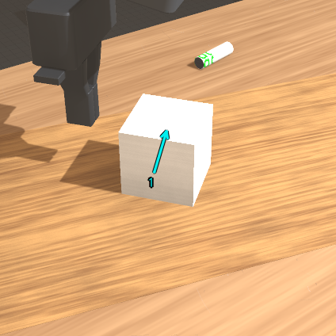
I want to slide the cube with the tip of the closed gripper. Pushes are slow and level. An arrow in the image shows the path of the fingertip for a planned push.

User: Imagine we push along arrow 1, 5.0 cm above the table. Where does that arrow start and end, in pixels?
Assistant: From (154, 172) to (166, 131)

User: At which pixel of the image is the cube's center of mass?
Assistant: (167, 148)

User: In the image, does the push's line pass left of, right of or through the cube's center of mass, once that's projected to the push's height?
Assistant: Through it

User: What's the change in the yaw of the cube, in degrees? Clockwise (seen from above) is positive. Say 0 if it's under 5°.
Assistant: 0
